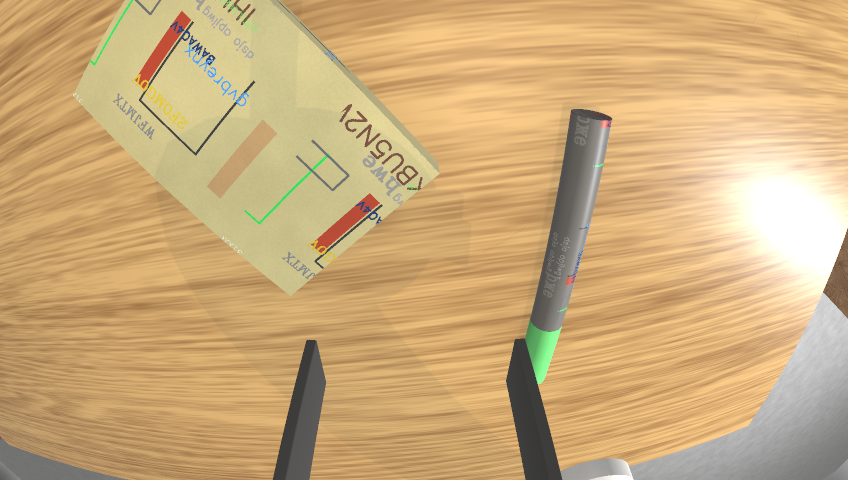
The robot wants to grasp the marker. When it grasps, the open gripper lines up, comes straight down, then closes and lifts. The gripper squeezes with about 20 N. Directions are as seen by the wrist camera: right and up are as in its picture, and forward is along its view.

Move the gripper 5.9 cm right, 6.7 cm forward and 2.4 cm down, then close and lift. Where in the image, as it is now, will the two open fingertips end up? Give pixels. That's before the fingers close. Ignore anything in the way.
(476, 370) and (592, 362)

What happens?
The fingers miss it, and close on air.
